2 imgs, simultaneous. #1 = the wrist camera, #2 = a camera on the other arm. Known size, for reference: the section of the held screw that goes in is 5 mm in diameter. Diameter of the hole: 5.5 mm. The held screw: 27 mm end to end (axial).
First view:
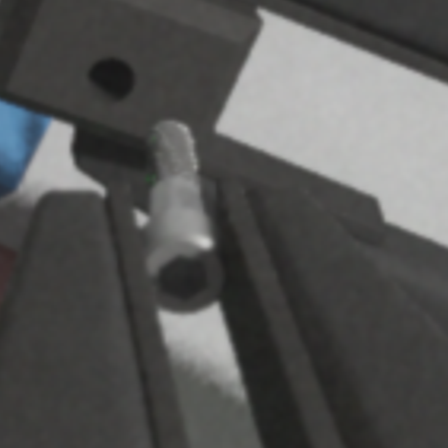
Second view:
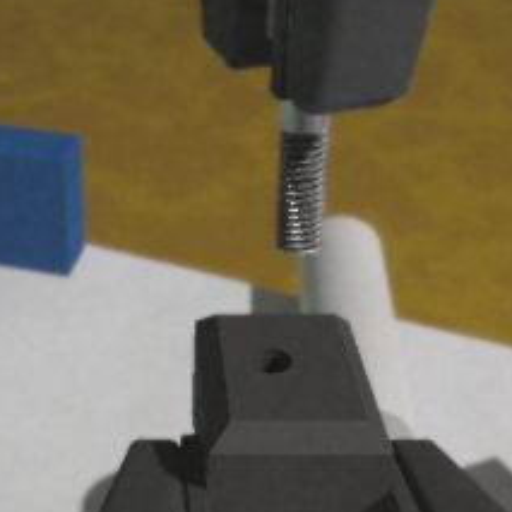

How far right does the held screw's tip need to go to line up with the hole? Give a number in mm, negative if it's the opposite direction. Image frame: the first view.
-4.1

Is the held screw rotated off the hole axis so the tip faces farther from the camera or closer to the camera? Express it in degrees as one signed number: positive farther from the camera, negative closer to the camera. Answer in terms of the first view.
2

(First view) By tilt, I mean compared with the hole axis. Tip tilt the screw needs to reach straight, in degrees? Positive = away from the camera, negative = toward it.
-2°

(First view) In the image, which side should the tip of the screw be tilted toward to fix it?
Left

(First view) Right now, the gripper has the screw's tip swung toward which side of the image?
Right
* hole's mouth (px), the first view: (110, 80)
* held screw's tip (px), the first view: (168, 142)
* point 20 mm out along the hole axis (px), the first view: (130, 161)
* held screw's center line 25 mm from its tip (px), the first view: (181, 268)
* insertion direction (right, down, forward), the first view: [-0.01, -0.31, 0.95]
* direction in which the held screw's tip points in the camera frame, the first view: [0.07, -0.30, 0.95]
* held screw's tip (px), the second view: (298, 246)
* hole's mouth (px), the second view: (268, 360)
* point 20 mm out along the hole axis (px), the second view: (280, 198)
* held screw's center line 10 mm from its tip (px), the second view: (302, 153)
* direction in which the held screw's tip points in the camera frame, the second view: [0.02, 0.92, 0.40]
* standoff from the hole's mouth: 16.3 mm
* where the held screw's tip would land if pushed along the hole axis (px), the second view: (287, 379)
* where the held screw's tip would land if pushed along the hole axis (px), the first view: (148, 78)
